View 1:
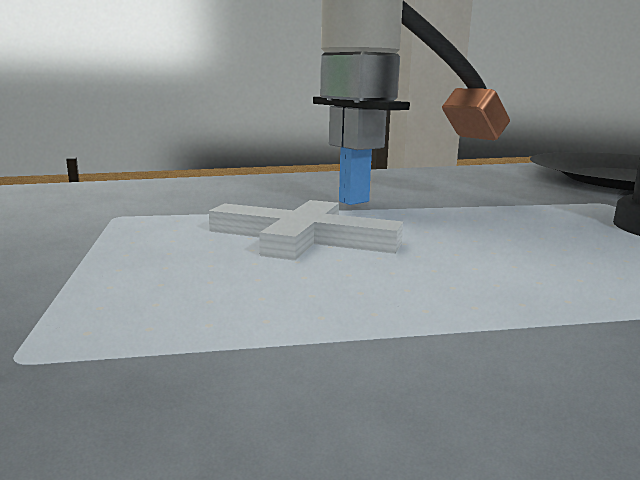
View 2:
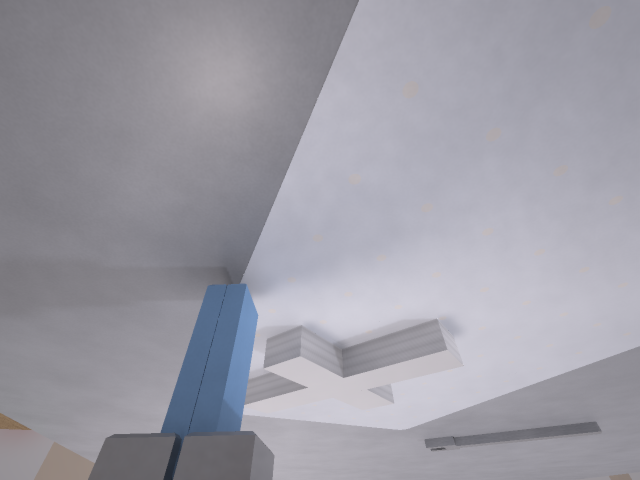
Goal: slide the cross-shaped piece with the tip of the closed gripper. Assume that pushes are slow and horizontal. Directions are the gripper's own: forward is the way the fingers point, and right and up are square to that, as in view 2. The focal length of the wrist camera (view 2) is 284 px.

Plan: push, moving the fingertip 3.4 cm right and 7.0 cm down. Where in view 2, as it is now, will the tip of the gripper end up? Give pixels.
(325, 365)

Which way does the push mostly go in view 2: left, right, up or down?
right

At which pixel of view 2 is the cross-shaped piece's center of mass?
(337, 374)

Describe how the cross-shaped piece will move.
It slides along with almost no turn.
